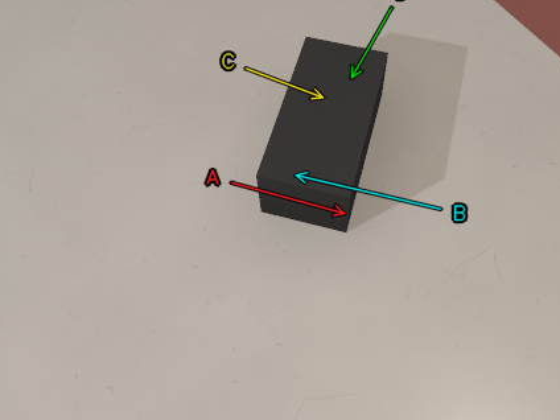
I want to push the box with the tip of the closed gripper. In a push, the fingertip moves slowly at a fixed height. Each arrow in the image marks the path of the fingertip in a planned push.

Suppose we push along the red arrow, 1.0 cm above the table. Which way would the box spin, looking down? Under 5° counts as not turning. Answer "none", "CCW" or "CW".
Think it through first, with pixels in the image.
The push goes from (231, 182) to (344, 213).
In the image, it goes mostly right.
The center of mass is at (325, 131). Projected to the push's height, it's at (325, 141).
The push's line passes below the center of mass.
Pushing right, below the center of mass, turns it counterclockwise.
Answer: CCW
